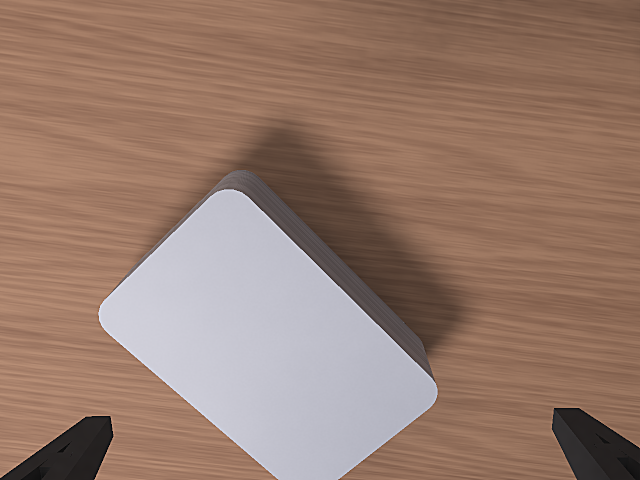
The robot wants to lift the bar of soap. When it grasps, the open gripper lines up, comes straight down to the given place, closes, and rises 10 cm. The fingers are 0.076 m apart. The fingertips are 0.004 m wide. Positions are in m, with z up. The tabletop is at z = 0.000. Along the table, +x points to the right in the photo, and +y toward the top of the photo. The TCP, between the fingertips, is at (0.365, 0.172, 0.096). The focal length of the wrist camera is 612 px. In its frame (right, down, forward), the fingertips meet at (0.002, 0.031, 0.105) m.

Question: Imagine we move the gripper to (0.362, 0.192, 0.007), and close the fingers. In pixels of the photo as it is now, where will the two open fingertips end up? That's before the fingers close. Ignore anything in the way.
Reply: (193, 193) and (445, 188)

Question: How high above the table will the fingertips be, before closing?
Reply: 0.007 m

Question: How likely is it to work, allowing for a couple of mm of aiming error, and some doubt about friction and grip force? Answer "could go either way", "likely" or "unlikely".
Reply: unlikely

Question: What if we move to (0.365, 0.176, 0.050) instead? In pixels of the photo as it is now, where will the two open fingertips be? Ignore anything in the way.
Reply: (172, 299) and (486, 293)

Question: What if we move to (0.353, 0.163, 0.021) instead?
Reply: (158, 300) and (417, 295)

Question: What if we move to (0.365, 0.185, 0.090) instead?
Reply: (115, 338) and (549, 330)
